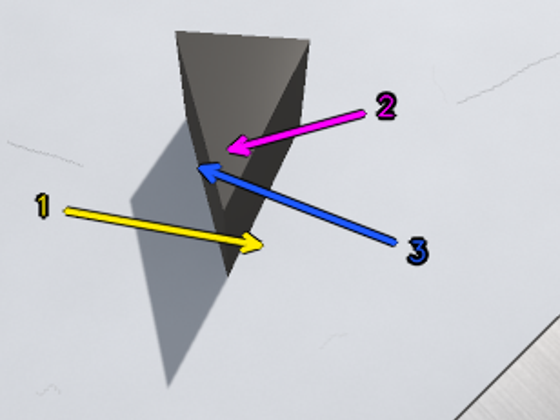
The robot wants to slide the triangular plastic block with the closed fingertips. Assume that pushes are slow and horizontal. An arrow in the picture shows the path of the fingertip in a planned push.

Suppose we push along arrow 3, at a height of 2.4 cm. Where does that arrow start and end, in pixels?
From [393, 242] to [201, 168]

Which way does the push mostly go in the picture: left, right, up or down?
left

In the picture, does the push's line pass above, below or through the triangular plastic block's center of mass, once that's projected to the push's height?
Below it

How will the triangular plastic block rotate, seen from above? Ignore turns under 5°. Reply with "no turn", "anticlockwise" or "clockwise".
clockwise
